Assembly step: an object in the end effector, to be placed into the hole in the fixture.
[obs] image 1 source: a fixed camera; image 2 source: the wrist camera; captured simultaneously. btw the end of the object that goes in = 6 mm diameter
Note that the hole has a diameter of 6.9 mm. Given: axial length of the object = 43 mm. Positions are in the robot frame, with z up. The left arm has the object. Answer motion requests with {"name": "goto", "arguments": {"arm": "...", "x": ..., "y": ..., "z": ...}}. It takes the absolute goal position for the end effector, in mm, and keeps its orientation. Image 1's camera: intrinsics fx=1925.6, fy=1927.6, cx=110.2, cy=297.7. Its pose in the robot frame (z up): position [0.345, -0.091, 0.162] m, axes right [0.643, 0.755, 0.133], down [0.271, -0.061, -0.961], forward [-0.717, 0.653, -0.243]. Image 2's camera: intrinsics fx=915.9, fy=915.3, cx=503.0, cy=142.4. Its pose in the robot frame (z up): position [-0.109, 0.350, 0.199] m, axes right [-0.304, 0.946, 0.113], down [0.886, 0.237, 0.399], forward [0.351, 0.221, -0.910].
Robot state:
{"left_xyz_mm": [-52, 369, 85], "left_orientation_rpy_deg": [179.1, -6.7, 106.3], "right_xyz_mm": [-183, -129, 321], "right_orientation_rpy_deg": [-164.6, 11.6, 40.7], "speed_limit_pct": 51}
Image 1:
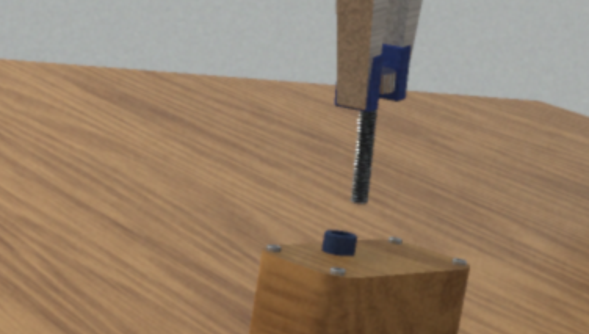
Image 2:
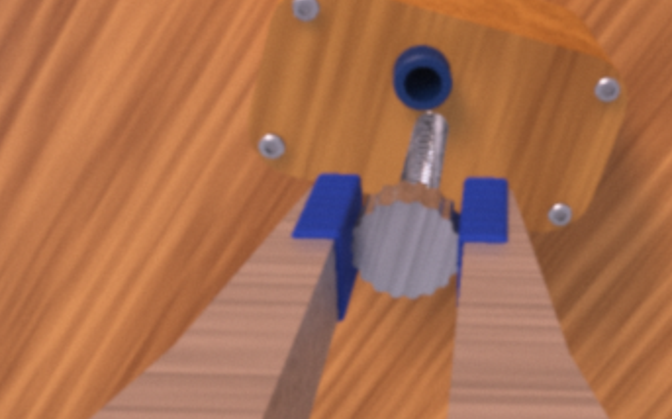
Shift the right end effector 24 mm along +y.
{"name": "goto", "arguments": {"arm": "right", "x": -183, "y": -105, "z": 321}}
